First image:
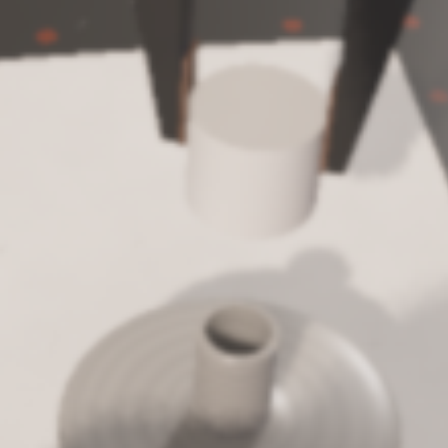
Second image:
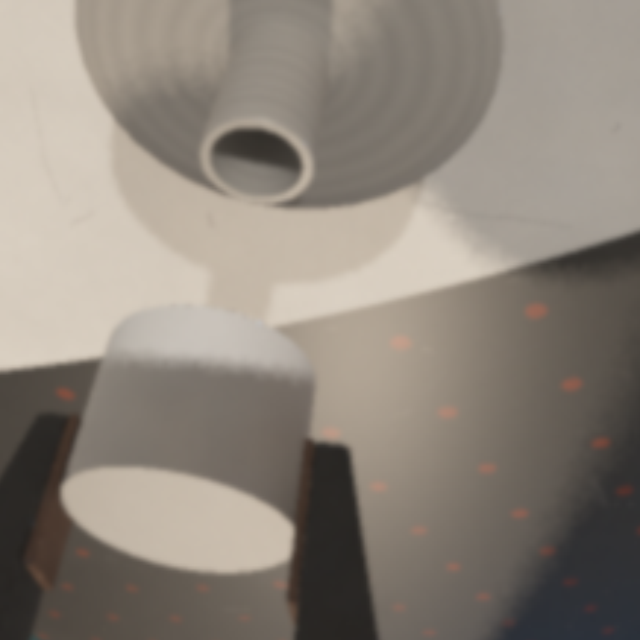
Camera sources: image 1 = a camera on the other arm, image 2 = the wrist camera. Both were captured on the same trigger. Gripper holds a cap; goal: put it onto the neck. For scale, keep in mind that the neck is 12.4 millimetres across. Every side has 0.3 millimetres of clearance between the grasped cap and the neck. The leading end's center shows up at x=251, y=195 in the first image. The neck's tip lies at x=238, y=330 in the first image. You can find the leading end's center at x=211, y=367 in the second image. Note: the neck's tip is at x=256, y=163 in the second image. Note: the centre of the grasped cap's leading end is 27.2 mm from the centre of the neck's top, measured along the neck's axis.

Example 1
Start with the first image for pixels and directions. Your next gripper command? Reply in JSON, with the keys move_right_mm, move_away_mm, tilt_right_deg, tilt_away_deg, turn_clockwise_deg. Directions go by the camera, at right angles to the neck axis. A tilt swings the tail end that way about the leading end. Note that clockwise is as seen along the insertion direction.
{"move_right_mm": -0.1, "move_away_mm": 0.2, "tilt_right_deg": 0, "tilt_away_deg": 0, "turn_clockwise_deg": 0}

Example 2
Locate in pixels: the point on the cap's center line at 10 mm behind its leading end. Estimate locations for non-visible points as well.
x=256, y=139

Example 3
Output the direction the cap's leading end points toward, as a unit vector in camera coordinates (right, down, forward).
[-0.07, 0.62, 0.78]

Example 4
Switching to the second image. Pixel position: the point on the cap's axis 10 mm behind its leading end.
x=190, y=465

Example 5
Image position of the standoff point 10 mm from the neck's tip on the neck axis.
x=240, y=228

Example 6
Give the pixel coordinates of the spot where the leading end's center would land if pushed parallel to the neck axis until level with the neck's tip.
x=257, y=164

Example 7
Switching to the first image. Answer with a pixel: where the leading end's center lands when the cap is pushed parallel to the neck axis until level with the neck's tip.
x=238, y=331

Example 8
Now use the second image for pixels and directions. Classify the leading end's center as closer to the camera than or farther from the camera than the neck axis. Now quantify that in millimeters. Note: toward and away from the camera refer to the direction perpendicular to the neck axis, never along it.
0 mm

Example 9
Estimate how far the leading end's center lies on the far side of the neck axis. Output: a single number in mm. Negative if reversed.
0
